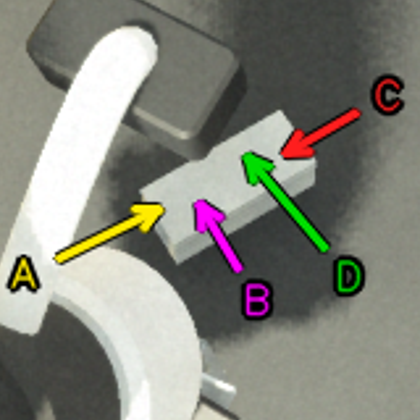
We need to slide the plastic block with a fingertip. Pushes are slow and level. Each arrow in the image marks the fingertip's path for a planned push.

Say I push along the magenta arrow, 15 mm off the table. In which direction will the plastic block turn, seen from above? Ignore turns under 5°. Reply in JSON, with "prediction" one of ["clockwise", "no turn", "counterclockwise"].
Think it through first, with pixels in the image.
The push goes from (238, 268) to (200, 205).
In the image, it goes mostly up.
The center of mass is at (229, 187). Projected to the push's height, it's at (228, 183).
The push's line passes left of the center of mass.
Pushing up, left of the center of mass, turns it clockwise.
Answer: {"prediction": "clockwise"}
